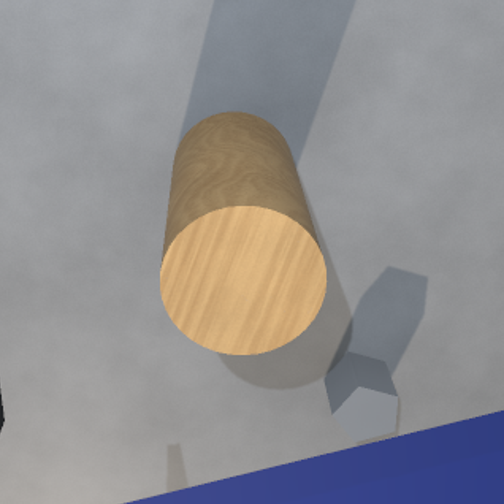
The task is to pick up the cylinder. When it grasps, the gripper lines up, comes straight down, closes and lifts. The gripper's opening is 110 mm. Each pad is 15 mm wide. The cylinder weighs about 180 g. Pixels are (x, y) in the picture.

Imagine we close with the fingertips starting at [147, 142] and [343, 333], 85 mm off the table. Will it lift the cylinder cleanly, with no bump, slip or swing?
Yes.
